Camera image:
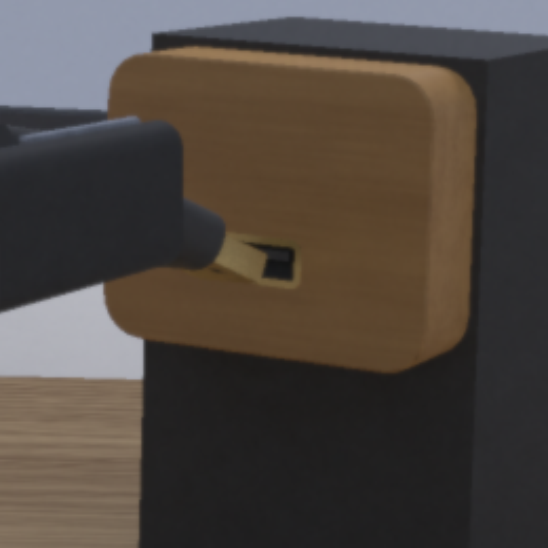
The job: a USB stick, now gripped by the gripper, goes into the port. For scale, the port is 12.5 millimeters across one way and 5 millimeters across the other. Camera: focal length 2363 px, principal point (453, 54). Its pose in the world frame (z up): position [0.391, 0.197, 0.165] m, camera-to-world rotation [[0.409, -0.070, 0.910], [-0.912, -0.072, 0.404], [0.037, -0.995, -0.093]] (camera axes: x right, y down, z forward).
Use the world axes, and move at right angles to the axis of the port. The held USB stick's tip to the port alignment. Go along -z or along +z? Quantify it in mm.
0 mm
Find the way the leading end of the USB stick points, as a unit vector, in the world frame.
[0.87, -0.26, -0.42]
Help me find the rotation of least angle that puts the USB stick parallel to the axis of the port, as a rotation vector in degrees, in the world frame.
[0, -25, 16]
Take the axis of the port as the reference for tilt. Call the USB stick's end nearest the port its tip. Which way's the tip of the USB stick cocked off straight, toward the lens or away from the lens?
Toward
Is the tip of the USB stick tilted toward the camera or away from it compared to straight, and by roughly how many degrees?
Toward the camera, 6°
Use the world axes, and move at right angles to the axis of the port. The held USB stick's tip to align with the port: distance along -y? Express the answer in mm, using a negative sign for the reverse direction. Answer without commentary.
-1
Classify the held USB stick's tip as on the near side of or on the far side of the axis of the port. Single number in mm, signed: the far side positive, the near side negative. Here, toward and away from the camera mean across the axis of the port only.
-1
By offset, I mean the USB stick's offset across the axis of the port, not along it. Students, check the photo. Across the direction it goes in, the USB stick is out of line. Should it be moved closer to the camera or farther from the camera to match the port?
Farther
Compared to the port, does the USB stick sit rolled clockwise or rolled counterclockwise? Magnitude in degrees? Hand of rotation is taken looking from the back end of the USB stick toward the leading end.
Counterclockwise, 2 degrees
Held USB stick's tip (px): (233, 267)
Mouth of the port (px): (256, 260)
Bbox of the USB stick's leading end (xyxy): [199, 249, 268, 284]
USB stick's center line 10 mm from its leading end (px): (187, 245)
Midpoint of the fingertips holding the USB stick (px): (63, 183)
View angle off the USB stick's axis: 46 degrees
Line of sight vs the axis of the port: 30 degrees
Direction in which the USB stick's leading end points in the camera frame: [0.58, 0.37, 0.72]
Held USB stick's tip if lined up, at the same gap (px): (227, 269)
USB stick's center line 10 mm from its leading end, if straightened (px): (198, 278)
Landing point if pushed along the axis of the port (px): (263, 258)
